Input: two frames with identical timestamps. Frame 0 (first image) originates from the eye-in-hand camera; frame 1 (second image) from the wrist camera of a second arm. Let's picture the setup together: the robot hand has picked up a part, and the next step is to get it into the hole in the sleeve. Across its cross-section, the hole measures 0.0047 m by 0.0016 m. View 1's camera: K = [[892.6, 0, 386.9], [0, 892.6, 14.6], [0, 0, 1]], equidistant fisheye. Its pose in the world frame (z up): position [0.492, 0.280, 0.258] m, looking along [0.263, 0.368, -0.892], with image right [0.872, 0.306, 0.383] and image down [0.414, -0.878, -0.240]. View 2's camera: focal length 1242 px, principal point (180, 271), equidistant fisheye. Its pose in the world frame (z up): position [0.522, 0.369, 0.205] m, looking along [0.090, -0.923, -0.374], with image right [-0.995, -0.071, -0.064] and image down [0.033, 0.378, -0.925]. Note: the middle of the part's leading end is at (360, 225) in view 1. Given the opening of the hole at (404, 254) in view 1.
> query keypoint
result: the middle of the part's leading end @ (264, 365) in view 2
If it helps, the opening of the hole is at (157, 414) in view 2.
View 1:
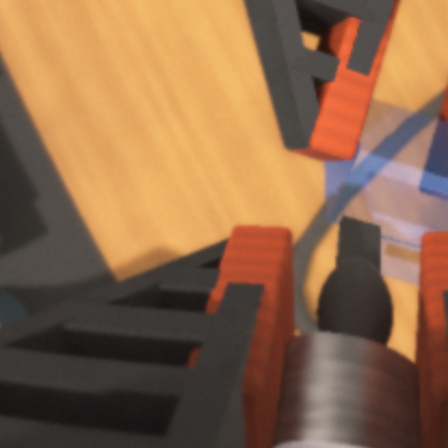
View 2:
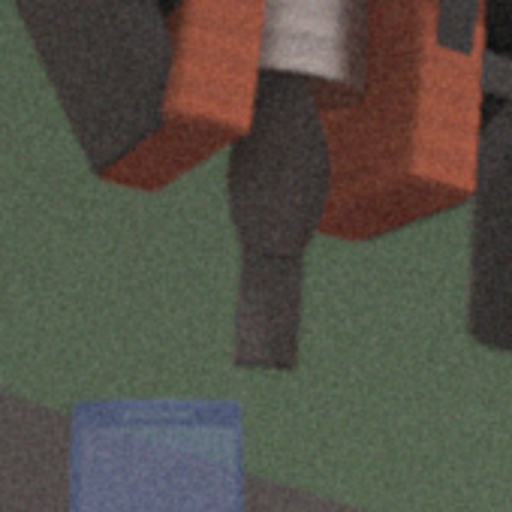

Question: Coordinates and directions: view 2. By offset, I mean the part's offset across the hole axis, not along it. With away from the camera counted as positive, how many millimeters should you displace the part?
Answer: 4 mm
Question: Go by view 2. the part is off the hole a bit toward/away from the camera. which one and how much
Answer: toward, 4 mm
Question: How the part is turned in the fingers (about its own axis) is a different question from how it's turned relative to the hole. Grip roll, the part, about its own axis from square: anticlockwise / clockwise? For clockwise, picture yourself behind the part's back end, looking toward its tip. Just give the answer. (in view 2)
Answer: clockwise
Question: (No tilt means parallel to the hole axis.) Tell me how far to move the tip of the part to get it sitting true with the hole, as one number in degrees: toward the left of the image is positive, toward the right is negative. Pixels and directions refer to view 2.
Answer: -5°
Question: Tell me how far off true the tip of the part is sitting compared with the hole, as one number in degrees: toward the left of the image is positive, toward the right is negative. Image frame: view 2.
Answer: 5°
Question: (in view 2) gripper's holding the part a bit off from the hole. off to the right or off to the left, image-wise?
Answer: to the right
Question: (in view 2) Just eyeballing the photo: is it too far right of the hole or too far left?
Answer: It's too far right.
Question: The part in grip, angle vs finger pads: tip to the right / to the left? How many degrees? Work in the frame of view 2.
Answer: 0 degrees
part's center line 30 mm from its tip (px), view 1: (349, 433)
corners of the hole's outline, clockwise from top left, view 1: (388, 244), (426, 254), (420, 264), (382, 254)
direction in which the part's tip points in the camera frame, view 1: [0.00, -0.37, 0.93]
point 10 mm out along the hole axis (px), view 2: (158, 280)
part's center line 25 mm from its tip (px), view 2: (286, 46)
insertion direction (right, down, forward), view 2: [0.00, 0.94, -0.34]
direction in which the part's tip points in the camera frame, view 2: [-0.09, 0.94, -0.33]
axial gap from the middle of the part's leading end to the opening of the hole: 2 mm
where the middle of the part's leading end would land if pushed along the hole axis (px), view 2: (264, 400)
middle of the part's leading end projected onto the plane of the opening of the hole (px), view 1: (358, 211)
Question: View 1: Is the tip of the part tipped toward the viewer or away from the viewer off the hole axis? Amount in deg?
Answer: away, 3 degrees
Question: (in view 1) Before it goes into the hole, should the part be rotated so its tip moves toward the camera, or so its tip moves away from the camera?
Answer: It should be rotated so its tip moves toward the camera.
